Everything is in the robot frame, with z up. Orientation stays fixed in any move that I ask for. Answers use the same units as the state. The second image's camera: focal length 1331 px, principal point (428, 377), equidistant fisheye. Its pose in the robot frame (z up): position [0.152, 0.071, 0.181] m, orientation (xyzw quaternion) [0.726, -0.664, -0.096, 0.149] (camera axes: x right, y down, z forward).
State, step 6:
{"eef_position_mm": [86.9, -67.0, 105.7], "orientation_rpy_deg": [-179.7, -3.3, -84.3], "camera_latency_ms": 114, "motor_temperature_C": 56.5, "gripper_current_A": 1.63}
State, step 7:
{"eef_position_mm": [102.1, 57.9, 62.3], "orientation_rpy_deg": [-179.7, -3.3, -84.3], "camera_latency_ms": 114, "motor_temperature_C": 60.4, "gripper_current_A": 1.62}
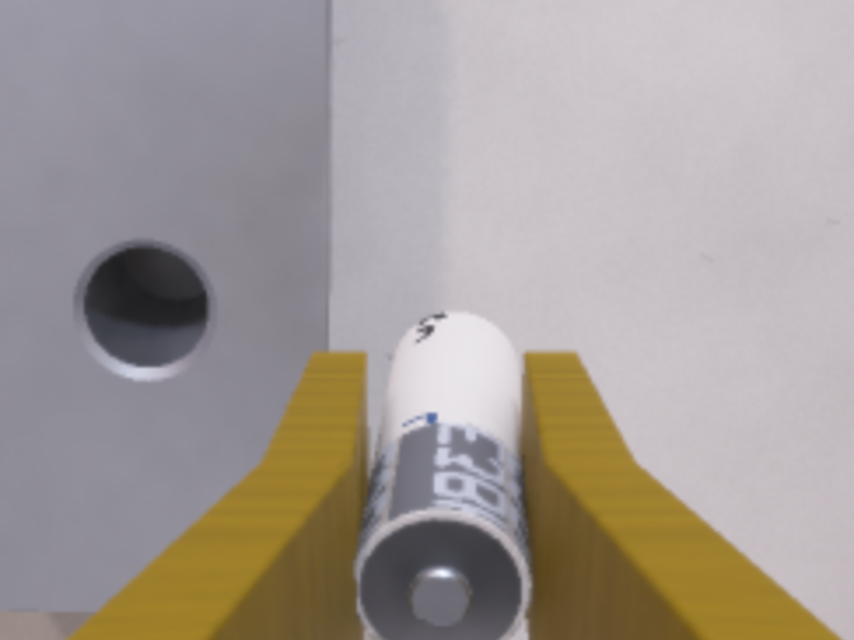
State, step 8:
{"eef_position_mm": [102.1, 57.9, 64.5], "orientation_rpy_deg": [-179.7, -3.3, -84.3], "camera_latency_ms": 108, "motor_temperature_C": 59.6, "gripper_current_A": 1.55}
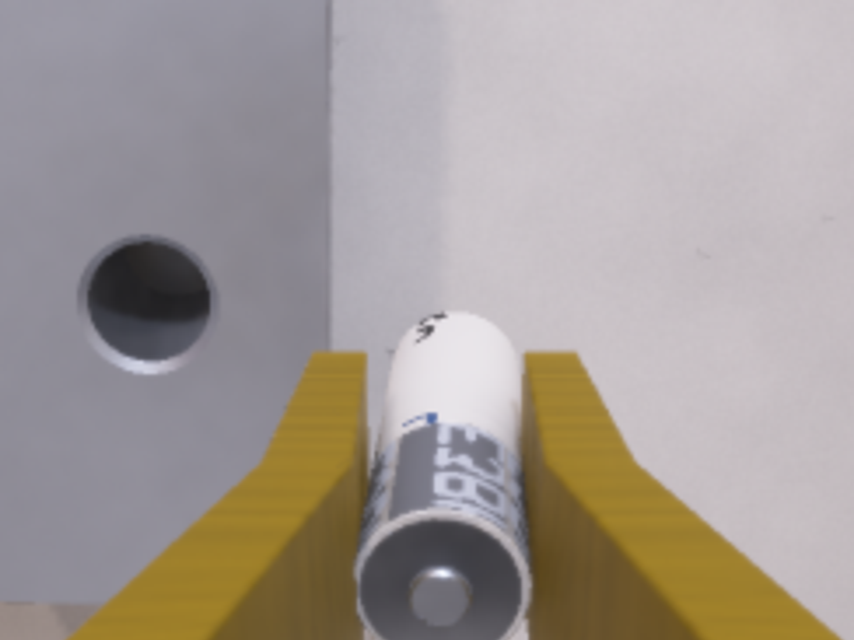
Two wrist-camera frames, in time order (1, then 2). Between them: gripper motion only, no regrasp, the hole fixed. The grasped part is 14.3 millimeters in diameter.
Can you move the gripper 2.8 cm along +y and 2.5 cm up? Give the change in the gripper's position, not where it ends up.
[0.0, 28.0, 25.0]

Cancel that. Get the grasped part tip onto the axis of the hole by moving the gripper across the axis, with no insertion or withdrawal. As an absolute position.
[104.7, 93.9, 64.5]

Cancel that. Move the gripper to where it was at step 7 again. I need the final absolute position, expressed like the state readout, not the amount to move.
[102.1, 57.9, 62.3]
